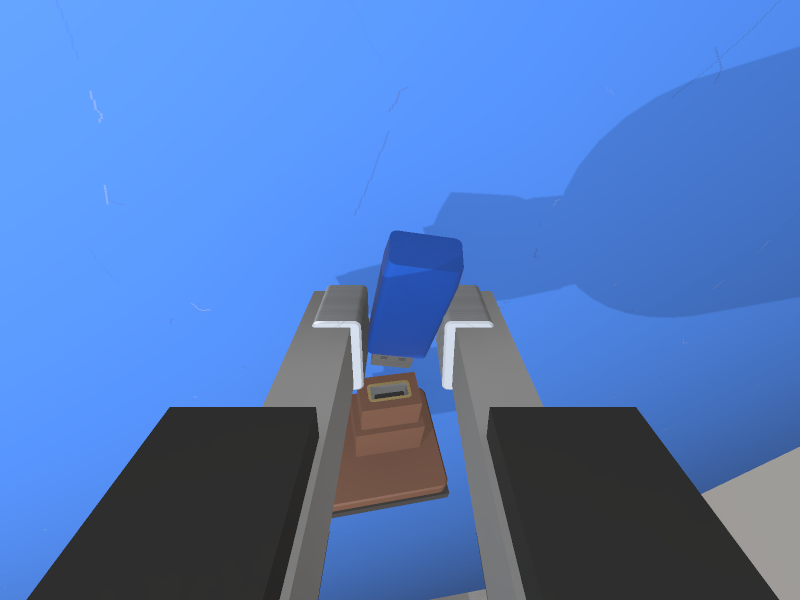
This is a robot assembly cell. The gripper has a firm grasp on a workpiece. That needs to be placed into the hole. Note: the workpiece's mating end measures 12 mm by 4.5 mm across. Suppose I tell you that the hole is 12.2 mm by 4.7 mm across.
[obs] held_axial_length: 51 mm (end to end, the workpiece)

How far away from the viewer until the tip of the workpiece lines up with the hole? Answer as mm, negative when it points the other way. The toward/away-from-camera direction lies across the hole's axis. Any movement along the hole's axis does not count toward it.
-2
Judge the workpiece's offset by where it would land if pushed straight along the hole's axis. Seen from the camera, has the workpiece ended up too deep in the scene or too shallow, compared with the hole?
Too deep
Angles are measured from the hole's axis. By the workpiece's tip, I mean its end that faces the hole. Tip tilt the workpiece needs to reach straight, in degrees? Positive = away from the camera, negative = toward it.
-7.4°
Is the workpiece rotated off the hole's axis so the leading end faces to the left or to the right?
Left
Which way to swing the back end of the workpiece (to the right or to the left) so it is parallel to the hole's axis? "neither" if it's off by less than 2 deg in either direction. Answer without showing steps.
Left
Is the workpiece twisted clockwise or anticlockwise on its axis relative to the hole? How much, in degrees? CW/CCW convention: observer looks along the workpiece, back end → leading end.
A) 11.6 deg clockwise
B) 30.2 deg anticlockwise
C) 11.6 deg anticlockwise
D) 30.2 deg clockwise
A
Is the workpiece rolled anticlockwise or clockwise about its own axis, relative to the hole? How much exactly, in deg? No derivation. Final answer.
11.6 deg clockwise
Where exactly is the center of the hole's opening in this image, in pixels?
(389, 390)
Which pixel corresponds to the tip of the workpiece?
(390, 360)
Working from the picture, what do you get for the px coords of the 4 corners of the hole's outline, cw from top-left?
(369, 386), (405, 382), (408, 394), (371, 399)
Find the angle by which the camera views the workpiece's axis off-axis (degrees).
27.8
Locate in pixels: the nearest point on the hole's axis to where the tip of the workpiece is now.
(392, 364)
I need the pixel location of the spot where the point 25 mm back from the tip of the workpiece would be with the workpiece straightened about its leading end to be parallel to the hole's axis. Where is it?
(396, 305)
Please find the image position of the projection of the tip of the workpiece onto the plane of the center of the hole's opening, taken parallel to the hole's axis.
(387, 386)
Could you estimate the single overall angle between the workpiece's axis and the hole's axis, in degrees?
9.3
